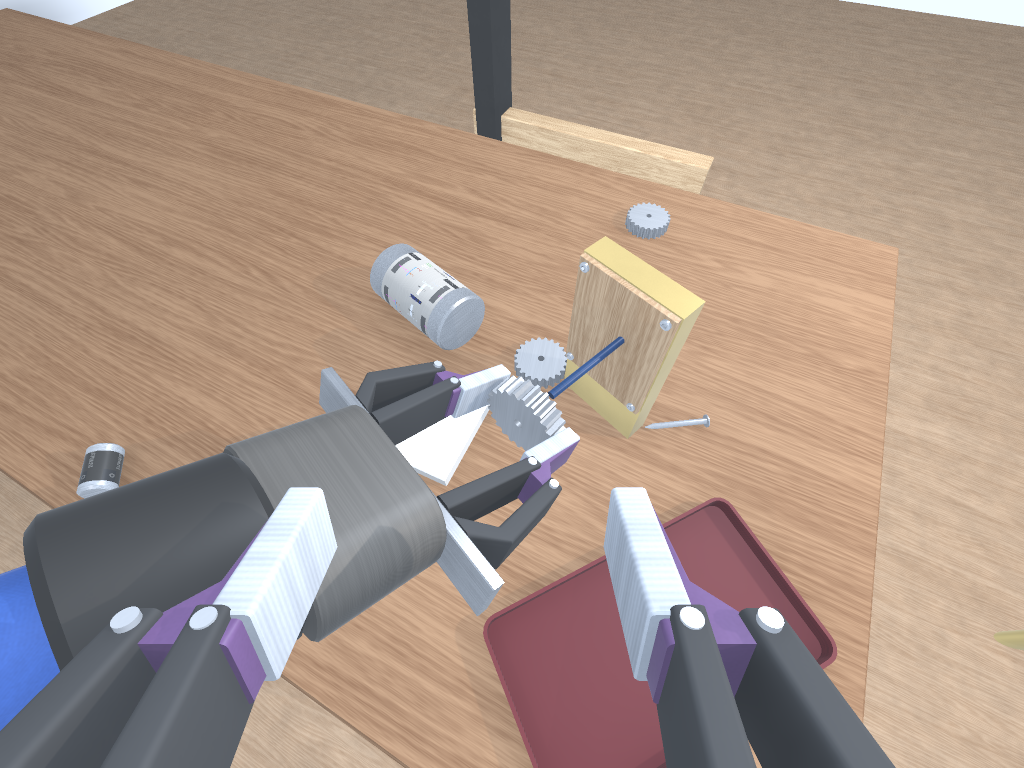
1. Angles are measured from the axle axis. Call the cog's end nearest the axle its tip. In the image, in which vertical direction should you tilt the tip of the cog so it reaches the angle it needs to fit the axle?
Down
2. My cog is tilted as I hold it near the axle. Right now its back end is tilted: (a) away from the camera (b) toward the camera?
b
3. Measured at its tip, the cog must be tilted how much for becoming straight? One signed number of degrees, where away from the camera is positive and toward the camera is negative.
-9.1°
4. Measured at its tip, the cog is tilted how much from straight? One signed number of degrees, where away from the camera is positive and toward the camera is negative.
+9.1°
